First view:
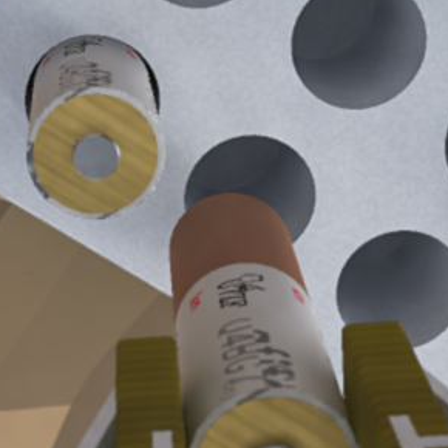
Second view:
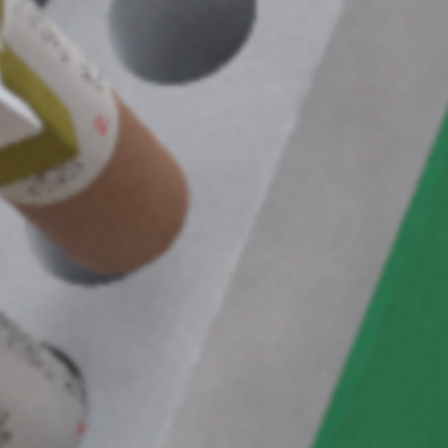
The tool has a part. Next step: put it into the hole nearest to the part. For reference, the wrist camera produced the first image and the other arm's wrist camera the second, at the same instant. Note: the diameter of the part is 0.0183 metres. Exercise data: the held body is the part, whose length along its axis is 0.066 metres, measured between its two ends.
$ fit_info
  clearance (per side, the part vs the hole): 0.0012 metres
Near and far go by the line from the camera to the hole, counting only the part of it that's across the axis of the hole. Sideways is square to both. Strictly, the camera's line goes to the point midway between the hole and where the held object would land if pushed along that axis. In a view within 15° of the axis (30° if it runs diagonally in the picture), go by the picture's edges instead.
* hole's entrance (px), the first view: (250, 198)
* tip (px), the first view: (229, 249)
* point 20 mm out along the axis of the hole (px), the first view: (267, 242)
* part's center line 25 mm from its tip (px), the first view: (242, 316)
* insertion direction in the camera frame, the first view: [-0.03, -0.28, 0.96]
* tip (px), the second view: (120, 206)
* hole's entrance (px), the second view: (98, 212)
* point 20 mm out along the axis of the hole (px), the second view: (46, 157)
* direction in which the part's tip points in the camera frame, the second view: [0.43, 0.27, 0.86]
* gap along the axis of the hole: 8.5 mm
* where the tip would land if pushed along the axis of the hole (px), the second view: (141, 229)
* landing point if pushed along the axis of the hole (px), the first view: (223, 230)
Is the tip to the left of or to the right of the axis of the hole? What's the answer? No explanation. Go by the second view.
right
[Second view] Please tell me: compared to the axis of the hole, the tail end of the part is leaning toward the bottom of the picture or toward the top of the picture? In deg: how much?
down, 2°
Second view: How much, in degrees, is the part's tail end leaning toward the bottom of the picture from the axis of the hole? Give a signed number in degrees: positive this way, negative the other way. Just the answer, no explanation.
+2
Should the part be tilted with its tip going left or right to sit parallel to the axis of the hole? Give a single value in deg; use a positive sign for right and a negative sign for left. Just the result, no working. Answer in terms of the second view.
0
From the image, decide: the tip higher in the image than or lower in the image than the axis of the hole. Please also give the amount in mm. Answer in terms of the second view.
lower, 3.4 mm
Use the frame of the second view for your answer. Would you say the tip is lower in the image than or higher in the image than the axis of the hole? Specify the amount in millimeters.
lower, 3.4 mm
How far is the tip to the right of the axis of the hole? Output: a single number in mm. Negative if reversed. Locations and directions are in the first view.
-5.6
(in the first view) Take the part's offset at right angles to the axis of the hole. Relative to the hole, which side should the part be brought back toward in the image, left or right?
Right
